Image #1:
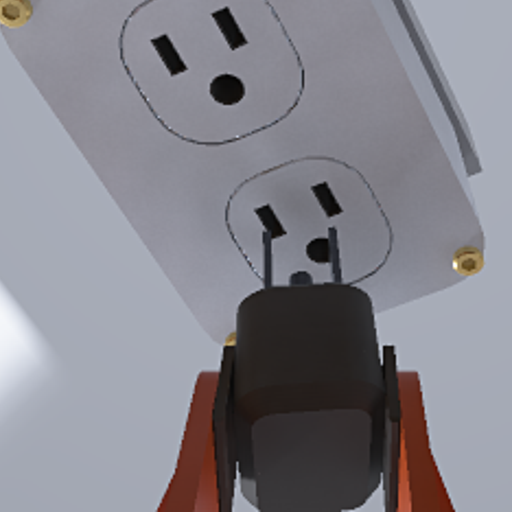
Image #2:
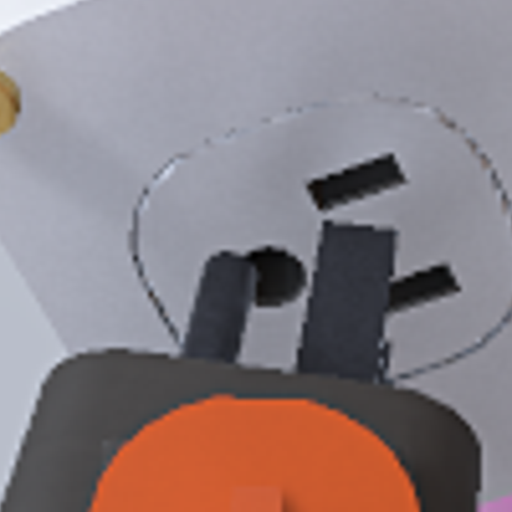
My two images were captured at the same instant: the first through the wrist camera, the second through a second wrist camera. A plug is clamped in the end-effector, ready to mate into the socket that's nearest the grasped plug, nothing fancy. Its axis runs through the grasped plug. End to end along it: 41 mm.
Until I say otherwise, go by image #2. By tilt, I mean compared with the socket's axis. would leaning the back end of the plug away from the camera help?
no
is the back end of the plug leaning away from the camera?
yes
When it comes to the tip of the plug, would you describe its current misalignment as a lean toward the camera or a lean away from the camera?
Toward
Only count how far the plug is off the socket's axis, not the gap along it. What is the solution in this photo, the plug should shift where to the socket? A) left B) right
B
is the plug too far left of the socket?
yes
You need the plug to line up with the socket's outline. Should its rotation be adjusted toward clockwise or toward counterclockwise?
It should be adjusted toward counterclockwise.
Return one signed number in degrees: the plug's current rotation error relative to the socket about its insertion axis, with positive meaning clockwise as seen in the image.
25
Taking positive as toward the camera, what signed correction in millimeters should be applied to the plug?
-1.9 mm
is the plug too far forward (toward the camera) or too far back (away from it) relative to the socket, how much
too far forward, 1.9 mm
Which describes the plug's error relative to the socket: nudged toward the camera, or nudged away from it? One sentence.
It's nudged toward the camera.
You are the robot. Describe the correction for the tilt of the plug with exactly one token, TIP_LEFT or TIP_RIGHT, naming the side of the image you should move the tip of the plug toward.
TIP_LEFT
